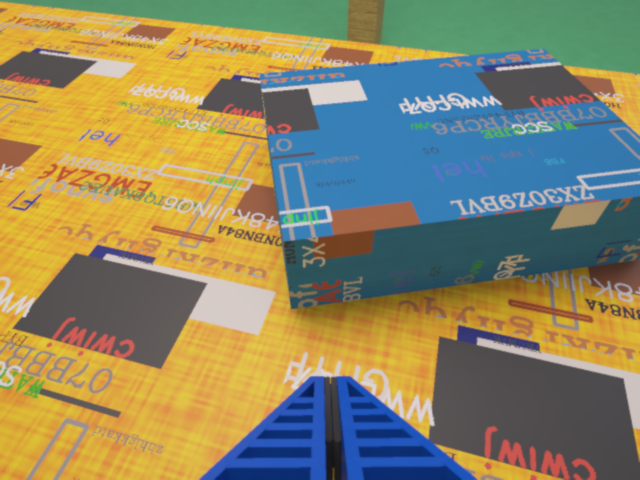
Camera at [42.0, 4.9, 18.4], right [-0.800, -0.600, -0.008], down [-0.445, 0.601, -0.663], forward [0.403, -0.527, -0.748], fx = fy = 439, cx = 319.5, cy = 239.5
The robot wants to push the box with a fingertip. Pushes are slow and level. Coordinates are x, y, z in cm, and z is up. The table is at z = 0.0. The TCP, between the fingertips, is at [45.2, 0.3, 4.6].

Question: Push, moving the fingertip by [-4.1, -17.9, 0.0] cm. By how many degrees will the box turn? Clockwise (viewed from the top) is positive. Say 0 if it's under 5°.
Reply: -17

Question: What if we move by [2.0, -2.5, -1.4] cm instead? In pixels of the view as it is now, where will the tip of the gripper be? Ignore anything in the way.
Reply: [325, 327]

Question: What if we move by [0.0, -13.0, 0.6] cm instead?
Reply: [494, 169]

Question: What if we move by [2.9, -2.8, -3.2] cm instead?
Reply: [312, 333]

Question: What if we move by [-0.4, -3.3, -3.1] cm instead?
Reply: [383, 366]

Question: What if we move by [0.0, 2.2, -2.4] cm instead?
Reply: [291, 473]

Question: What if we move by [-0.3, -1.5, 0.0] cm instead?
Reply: [364, 364]
